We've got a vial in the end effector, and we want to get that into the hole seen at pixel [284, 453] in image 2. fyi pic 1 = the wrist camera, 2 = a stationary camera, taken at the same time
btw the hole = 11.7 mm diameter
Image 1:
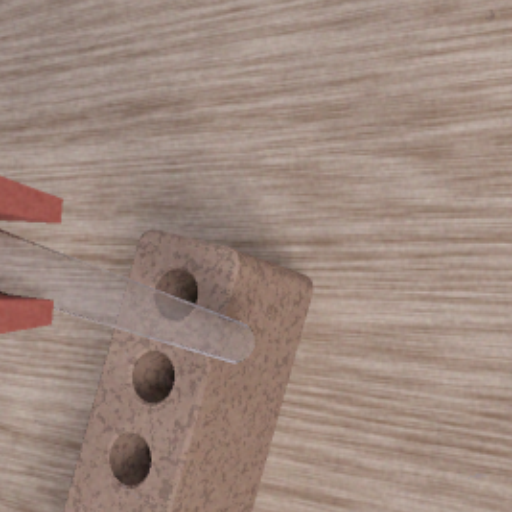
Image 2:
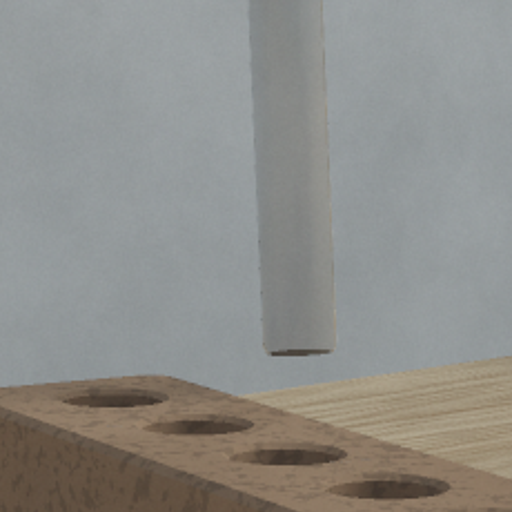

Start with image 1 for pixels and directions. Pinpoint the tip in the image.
(237, 343)
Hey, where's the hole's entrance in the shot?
(128, 458)
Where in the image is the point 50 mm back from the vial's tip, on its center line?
(85, 290)
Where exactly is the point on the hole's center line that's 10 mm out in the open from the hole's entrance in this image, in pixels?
(100, 459)
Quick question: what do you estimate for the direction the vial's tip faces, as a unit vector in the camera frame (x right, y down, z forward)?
[0.59, 0.25, 0.77]
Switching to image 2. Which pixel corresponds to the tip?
(300, 352)
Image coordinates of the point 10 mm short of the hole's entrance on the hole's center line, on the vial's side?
(285, 358)
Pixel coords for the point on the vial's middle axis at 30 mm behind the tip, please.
(289, 93)
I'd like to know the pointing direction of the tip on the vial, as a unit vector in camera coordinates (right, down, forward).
[0.04, 1.00, 0.06]
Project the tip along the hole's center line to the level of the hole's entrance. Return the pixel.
(299, 390)
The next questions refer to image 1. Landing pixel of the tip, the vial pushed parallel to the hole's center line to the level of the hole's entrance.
(247, 344)
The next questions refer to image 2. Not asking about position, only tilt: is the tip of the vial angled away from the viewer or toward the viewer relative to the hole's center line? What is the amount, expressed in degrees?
Toward, 3.2°
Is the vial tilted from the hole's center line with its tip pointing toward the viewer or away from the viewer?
Toward
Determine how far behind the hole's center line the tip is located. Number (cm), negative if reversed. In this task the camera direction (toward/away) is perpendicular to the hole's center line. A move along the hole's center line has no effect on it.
3.9
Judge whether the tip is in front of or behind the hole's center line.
Behind
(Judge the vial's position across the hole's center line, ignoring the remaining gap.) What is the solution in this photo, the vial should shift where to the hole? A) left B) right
A
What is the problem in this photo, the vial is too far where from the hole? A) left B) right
B
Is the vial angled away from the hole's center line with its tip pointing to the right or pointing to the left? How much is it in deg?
Right, 2.8°
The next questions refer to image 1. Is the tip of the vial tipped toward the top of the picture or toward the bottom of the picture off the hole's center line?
Down
